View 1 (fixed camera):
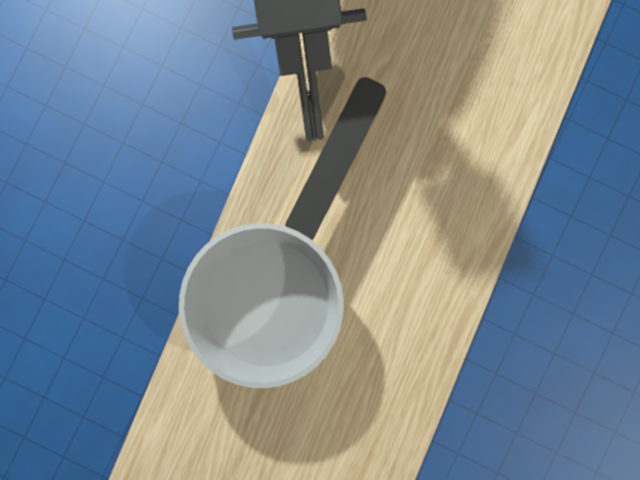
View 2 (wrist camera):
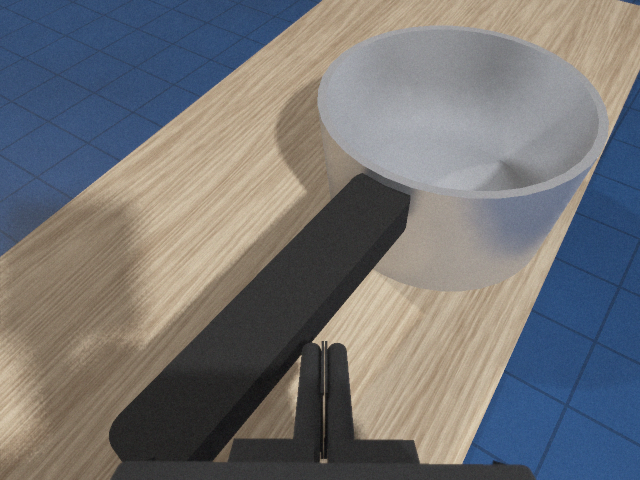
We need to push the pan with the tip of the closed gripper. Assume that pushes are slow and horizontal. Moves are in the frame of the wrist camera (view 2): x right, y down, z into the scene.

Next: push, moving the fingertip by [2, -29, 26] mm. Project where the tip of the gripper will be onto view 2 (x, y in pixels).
[330, 261]

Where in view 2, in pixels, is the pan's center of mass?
[435, 178]

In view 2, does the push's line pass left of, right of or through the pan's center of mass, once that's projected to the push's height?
Left of it

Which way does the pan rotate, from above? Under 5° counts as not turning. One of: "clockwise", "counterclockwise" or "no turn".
clockwise

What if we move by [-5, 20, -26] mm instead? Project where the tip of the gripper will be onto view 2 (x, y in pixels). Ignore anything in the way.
[305, 477]
